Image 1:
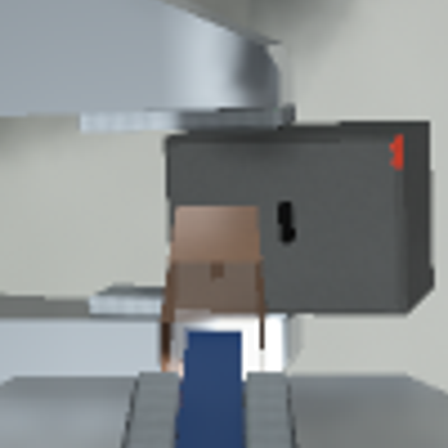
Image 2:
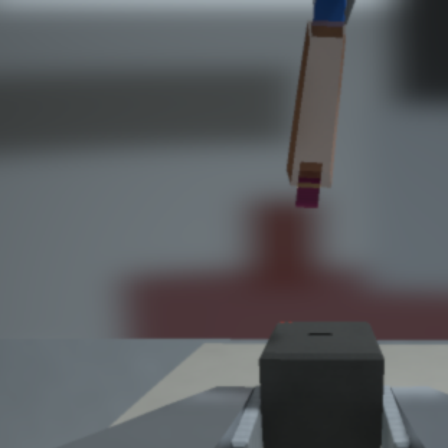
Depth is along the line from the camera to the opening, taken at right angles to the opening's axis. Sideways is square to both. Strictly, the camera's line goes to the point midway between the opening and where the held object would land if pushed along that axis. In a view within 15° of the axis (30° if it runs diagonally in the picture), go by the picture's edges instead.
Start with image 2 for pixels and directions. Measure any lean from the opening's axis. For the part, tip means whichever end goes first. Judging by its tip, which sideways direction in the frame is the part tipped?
Left
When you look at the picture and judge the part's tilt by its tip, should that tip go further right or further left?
The tip should go further right.
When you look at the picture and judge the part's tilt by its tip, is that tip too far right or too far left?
The tip is too far left.
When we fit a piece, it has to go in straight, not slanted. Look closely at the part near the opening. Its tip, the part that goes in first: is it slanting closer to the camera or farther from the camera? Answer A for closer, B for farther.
A
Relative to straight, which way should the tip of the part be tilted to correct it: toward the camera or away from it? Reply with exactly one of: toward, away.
away
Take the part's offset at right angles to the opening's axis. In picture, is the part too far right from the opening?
No
